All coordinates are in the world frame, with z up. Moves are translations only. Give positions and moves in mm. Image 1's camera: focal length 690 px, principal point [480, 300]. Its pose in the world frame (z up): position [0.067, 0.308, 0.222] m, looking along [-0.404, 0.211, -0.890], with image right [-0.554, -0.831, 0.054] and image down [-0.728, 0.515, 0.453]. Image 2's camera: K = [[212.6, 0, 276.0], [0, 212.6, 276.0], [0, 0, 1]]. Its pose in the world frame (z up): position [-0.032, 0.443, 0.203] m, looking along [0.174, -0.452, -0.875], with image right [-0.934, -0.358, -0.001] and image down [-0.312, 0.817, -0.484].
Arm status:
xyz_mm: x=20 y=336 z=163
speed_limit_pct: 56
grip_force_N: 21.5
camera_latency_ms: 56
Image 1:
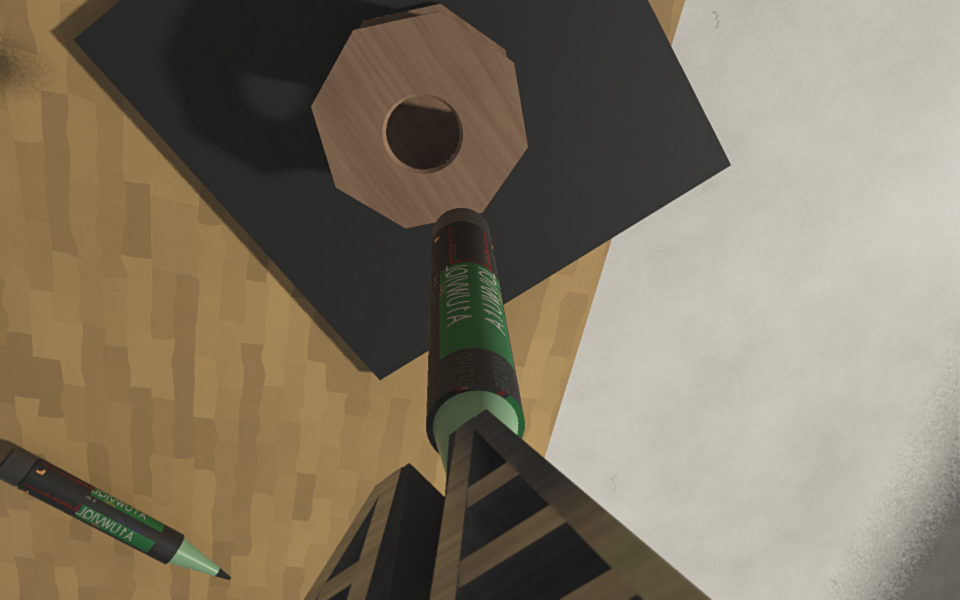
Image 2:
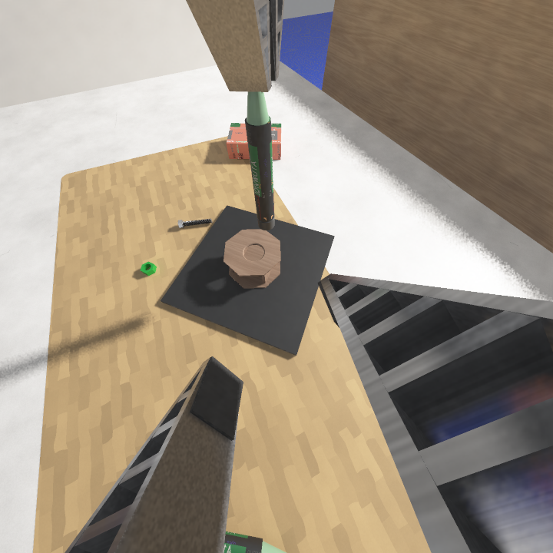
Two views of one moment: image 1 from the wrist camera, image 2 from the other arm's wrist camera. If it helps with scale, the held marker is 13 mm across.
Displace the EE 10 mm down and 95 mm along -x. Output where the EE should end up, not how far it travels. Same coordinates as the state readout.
x=-75 y=336 z=153
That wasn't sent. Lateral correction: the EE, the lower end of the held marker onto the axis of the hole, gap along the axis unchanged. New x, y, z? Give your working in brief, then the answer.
Now at x=20 y=336 z=163
Move by x=15 y=1 z=0
x: 20 + 15 = 35
y: 336 + 1 = 337
z: 163 + 0 = 163
=> x=35 y=337 z=163
